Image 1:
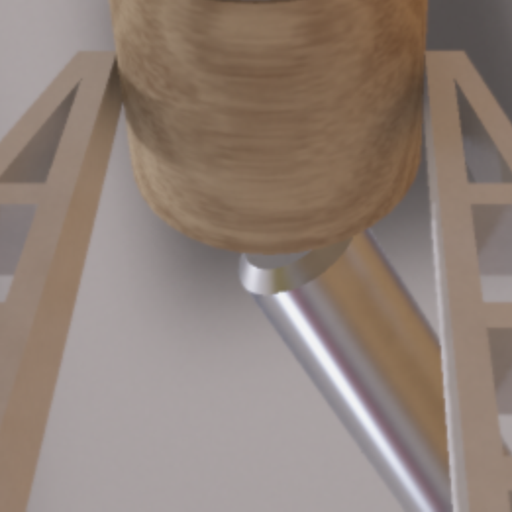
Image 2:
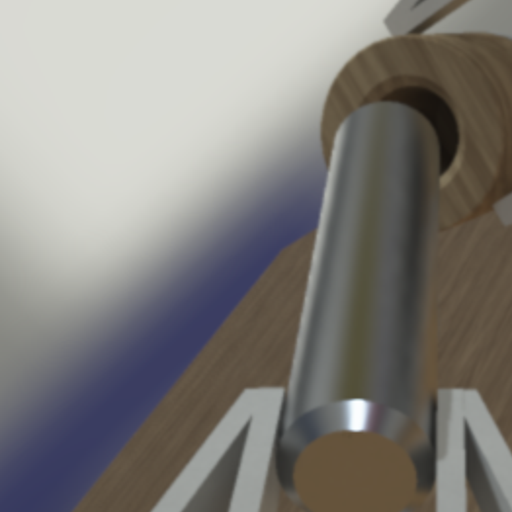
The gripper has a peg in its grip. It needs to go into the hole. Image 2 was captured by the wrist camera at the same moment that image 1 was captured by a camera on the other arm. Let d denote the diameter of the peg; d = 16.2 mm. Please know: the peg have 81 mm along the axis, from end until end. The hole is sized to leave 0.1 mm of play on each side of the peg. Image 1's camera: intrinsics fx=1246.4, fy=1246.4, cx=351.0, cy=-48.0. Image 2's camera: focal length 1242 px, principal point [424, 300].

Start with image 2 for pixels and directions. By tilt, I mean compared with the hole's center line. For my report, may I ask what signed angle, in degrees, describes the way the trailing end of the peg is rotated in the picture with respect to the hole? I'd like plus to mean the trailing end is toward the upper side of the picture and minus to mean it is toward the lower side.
-23°
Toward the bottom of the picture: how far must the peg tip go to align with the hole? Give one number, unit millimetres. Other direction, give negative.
-0.6
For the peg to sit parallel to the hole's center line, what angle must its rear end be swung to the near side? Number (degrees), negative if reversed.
-17
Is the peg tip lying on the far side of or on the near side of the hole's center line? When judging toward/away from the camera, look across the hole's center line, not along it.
near side
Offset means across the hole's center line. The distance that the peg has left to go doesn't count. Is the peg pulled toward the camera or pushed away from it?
pulled
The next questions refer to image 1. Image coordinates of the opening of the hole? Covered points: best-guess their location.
[277, 146]
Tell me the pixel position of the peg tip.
[290, 230]
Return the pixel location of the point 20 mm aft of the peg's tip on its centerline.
[366, 343]
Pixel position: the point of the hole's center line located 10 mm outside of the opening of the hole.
[280, 207]
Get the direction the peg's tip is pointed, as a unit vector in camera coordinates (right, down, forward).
[-0.46, -0.80, -0.40]
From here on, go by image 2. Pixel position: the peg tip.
[387, 146]
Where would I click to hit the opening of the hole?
[408, 137]
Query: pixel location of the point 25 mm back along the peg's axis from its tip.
[380, 220]
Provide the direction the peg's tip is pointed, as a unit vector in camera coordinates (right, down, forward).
[0.01, -0.51, 0.86]
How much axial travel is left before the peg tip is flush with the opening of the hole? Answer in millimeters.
12.3 mm
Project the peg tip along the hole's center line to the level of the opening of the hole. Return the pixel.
[418, 138]
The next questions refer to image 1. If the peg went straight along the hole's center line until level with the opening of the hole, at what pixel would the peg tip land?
[287, 155]
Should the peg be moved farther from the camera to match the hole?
Yes
